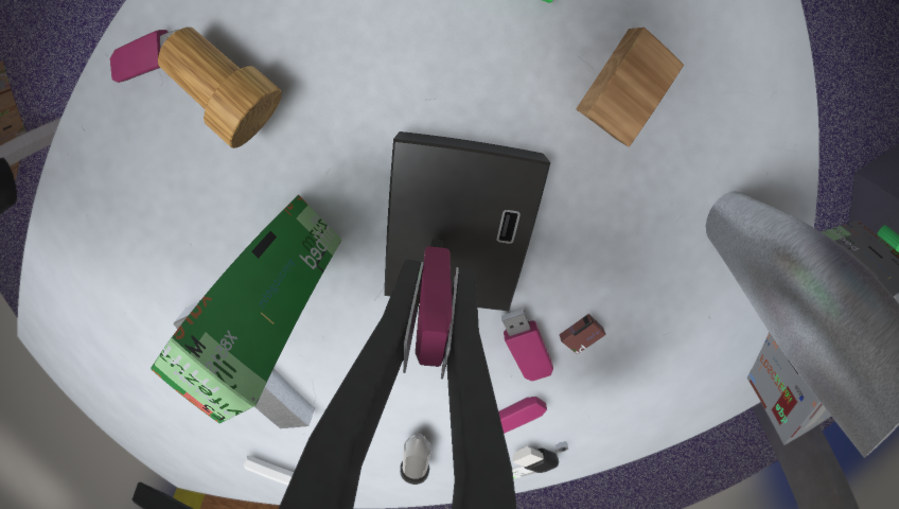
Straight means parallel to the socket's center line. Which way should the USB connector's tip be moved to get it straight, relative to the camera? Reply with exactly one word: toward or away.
toward

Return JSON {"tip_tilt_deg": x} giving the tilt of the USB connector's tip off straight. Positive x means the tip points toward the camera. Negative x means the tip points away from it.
{"tip_tilt_deg": -3}

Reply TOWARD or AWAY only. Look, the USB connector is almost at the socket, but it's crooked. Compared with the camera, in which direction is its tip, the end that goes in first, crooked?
AWAY

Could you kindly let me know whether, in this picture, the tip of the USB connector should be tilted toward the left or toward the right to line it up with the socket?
The tip should be tilted toward the right.

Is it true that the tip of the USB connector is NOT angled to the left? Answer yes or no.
no

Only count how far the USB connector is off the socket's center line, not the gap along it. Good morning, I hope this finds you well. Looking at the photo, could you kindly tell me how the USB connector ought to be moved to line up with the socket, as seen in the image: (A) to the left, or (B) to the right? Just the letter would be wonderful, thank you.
B

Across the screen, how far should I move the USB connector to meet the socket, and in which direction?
29.1 mm to the right

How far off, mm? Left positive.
29.1 mm

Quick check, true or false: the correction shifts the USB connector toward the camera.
True

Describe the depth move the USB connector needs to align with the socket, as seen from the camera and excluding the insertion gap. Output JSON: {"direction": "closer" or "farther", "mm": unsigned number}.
{"direction": "closer", "mm": 7.3}

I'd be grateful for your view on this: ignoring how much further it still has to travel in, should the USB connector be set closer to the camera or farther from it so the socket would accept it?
closer
